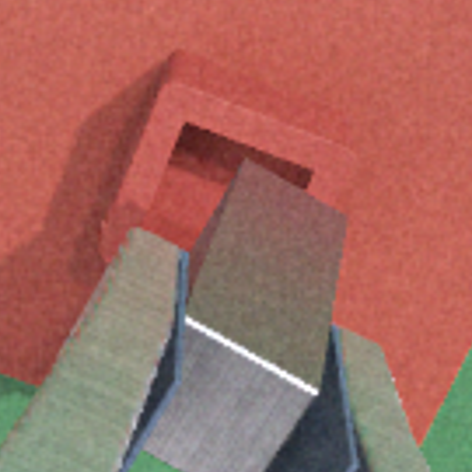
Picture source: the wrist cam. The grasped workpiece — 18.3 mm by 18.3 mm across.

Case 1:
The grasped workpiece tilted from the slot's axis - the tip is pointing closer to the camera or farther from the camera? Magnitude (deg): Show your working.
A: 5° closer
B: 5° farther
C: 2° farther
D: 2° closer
Tip at x=268, y=233
50 mm back along its center line: x=223, y=379
If it were straight, that would be at x=267, y=397
The difference has a component of 14.6 px closer to the camera
At about 7.13 px/mm, that's 14.6 / 7.13 = 2.0 mm
Its back end leans asin(2.0 / 50) = 2° that way, so its tip points farther from the camera
=> C
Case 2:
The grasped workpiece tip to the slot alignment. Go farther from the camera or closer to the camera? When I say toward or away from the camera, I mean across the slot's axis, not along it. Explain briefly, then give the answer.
Tip at x=268, y=233, slot at x=224, y=205
Gap along the axis ≈ 23.8 mm
Pushed straight in, it lands at x=268, y=176
Its miss has a component of 31.0 px closer to the camera
Scale that way ≈ 5.41 px/mm
Offset = 31.0 / 5.41 = 5.7 mm
=> Farther
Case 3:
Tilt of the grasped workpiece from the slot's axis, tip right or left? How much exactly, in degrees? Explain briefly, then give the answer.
Tip at x=268, y=233
50 mm back along its center line: x=223, y=379
If it were straight, that would be at x=267, y=397
The difference has a component of 44.5 px left
At about 8.11 px/mm, that's 44.5 / 8.11 = 5.5 mm
Its back end leans asin(5.5 / 50) = 6° that way, so its tip points right
=> 6° right
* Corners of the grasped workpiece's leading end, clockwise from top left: x=245, y=156, x=348, y=215, x=290, y=308, x=189, y=251
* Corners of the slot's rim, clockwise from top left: x=184, y=120, x=315, y=170, x=262, y=287, x=135, y=240
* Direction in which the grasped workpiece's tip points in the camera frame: [0.13, -0.30, 0.94]
